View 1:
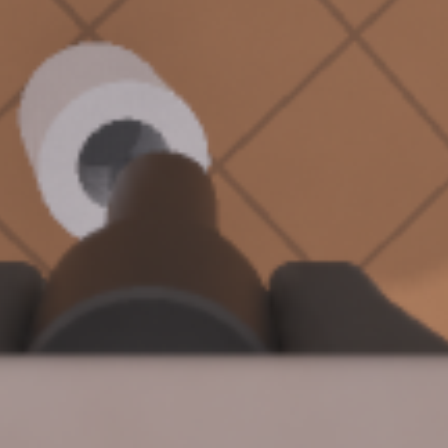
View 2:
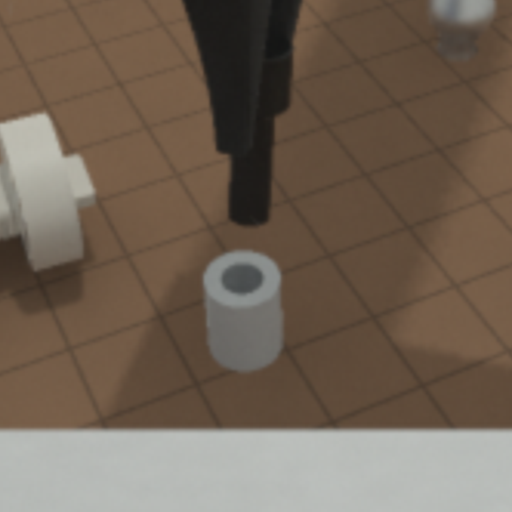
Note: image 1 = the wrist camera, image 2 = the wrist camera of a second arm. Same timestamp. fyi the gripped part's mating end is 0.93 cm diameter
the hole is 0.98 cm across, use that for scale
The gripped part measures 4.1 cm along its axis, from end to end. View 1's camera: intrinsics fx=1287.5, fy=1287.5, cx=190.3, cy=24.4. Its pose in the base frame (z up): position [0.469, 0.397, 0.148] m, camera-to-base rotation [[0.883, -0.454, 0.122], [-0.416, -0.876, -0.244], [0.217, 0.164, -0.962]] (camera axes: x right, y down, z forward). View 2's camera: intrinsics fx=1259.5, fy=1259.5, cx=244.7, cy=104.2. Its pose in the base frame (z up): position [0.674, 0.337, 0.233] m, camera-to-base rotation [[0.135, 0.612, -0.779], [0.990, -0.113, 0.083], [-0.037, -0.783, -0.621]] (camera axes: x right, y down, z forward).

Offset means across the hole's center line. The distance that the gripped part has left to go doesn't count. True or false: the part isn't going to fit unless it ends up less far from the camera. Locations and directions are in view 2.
False
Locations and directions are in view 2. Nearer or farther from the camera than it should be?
nearer
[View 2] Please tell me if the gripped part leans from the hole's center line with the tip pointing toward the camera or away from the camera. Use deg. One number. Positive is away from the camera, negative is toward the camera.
-11.7
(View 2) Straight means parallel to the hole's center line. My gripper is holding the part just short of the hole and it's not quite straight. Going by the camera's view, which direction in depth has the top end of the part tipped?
Away from the camera
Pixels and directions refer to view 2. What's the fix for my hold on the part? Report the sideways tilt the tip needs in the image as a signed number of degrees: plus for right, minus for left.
4.5°
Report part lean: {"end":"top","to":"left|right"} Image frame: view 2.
{"end":"top","to":"right"}
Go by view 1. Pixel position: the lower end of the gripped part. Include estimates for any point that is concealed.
(163, 202)
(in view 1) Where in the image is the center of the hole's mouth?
(124, 165)
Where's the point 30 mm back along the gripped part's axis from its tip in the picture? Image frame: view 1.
(153, 342)
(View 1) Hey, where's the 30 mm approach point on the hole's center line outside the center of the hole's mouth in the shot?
(187, 266)
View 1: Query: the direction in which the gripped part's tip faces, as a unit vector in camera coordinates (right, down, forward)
[0.00, -0.16, 0.99]
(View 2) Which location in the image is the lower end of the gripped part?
(249, 215)
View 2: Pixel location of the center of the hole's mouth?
(242, 278)
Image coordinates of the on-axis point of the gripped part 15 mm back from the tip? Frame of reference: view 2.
(251, 155)
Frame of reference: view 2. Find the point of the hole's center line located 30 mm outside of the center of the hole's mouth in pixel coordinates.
(236, 181)
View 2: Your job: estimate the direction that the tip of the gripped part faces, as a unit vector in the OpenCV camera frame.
[-0.03, 0.89, 0.45]
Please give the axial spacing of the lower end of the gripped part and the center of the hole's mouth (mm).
20.5 mm
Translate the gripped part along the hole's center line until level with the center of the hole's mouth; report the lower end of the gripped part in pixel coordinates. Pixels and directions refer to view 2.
(252, 280)
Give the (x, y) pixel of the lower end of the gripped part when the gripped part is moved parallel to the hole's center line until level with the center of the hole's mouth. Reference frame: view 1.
(124, 142)
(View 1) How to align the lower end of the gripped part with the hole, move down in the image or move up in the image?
Down
